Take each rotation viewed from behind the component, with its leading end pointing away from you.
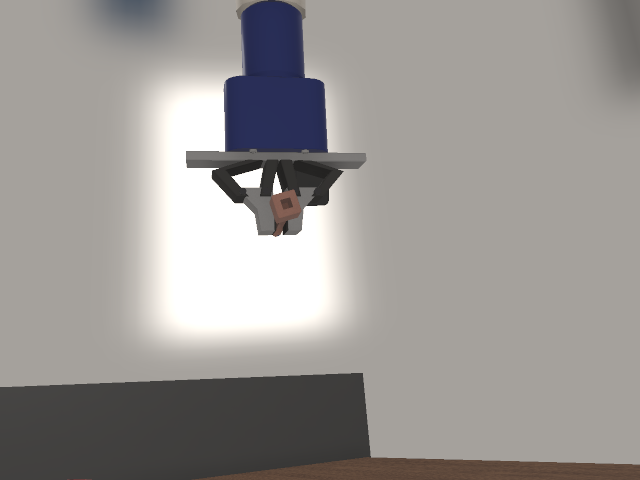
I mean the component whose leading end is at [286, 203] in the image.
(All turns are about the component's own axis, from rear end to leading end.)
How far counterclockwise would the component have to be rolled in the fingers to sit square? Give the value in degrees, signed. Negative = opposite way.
16
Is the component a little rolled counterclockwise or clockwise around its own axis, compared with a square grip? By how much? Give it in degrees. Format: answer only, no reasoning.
16° clockwise
